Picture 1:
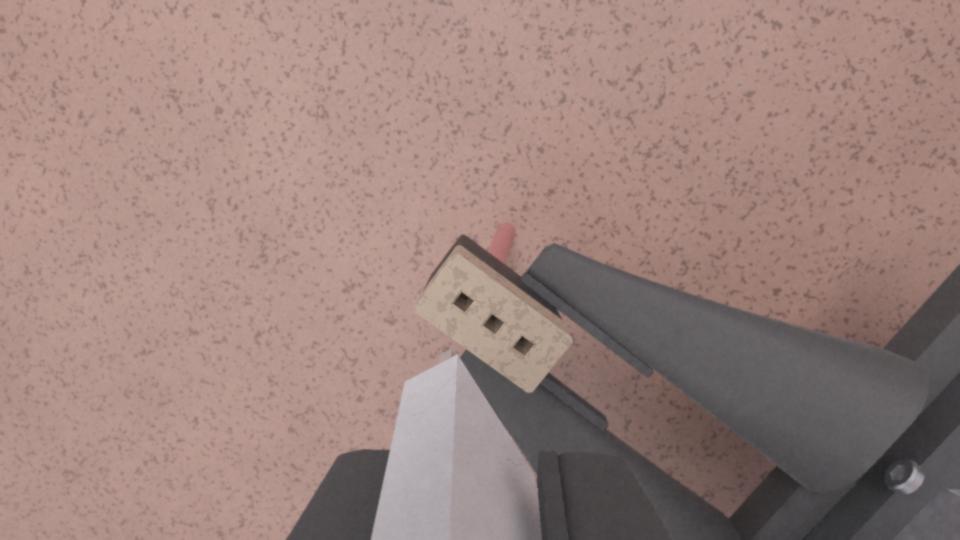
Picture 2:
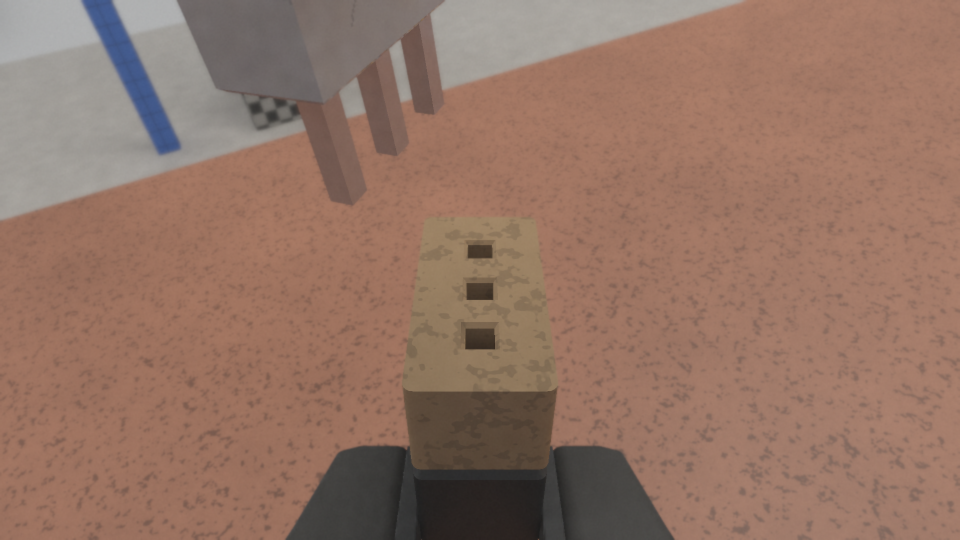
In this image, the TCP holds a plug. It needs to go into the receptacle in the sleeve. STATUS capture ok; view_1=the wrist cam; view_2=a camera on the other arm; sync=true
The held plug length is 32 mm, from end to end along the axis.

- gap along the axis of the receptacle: 11.9 mm
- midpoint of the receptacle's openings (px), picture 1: (493, 324)
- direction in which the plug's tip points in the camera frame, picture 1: [-0.02, -0.31, 0.95]
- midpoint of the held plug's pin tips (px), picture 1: (471, 391)
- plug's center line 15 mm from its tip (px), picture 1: (471, 475)
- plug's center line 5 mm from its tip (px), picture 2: (374, 71)
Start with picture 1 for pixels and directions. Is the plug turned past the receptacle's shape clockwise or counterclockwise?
clockwise
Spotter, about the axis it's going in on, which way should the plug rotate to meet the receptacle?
Counterclockwise
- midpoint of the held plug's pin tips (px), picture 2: (393, 148)
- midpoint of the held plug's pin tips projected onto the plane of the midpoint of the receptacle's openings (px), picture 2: (407, 293)
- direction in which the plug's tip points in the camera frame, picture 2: [0.10, 0.72, 0.69]
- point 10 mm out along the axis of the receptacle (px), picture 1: (495, 347)
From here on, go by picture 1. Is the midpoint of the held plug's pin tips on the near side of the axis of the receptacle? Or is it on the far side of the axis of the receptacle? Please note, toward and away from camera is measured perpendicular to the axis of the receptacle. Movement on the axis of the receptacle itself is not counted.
far side
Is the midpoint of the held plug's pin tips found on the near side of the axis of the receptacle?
no
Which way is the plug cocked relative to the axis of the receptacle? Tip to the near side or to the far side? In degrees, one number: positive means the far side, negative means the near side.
-8
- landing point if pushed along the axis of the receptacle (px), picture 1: (473, 358)
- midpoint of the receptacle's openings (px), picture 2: (479, 288)
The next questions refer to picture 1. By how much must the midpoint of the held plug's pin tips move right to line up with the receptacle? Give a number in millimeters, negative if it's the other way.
2.8
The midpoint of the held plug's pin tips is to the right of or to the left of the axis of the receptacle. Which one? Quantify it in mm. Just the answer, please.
2.8 mm left
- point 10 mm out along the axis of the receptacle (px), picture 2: (479, 170)
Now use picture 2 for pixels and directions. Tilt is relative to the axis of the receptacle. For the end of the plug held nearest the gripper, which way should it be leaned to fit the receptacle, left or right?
right
